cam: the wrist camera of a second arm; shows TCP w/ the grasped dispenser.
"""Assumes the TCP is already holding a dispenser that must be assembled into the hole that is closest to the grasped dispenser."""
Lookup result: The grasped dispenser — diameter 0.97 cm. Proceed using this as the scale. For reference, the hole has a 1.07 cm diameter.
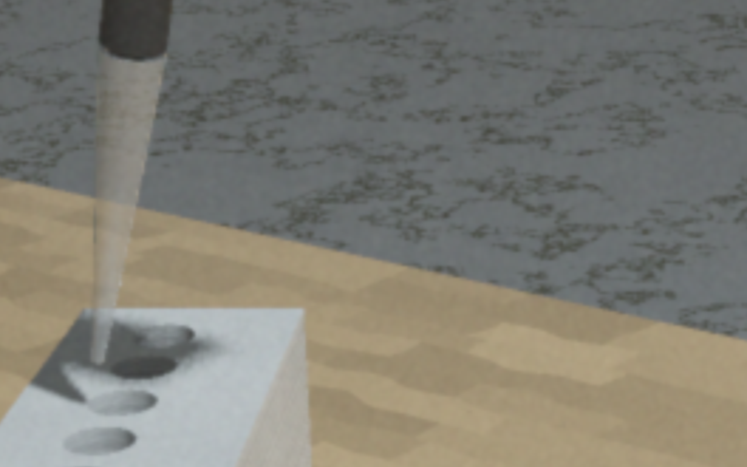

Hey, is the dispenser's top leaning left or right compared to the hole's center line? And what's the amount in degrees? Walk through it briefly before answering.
Tip at [97, 360]
50 mm back along its center line: [132, 46]
If it were straight, that would be at [71, 30]
The difference has a component of 58.7 px right
At about 7.13 px/mm, that's 58.7 / 7.13 = 8.2 mm
Its top leans asin(8.2 / 50) = 9° that way, so its tip points left
Answer: Right, 9°

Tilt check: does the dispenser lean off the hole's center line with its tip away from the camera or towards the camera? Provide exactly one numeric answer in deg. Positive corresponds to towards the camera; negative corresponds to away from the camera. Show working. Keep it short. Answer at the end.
If it were straight, the dispenser would be seen about 70° from end-on
It's seen about 61° from end-on
Its top leans 70 - 61 = 9° towards the camera, so its tip points away from the camera
Answer: -9

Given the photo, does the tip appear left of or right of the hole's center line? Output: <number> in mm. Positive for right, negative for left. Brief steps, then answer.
Tip at [97, 360], hole at [122, 402]
Gap along the axis ≈ 8.0 mm
Pushed straight in, it lands at [101, 410]
Its miss has a component of 21.9 px left
Scale that way ≈ 6.7 px/mm
Offset = 21.9 / 6.7 = 3.3 mm
Answer: -3.3
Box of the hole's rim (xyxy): [87, 389, 158, 415]
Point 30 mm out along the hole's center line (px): [108, 212]
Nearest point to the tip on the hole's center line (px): [119, 353]
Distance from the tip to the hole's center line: 4.0 mm
